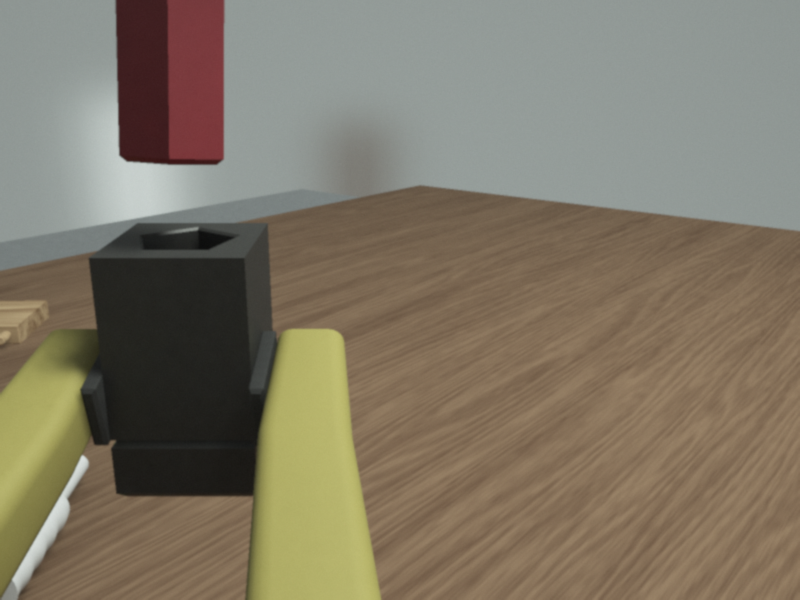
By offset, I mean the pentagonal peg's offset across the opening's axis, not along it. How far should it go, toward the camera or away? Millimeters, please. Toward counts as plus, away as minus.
-2 mm
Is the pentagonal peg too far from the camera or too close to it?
Too close to the camera, by 2 mm.
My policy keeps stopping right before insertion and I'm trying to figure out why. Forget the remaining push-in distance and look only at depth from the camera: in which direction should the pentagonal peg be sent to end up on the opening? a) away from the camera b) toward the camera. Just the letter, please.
a
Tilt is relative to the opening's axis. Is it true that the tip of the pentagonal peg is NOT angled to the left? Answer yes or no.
no
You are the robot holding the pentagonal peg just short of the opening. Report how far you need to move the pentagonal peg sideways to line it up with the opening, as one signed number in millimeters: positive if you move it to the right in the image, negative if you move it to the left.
+1 mm
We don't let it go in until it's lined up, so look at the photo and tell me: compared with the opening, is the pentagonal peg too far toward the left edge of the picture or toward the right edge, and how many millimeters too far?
Toward the left edge, 1 mm
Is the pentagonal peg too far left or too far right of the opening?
left
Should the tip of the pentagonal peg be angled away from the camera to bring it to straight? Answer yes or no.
yes
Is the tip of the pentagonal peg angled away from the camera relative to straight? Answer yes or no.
no
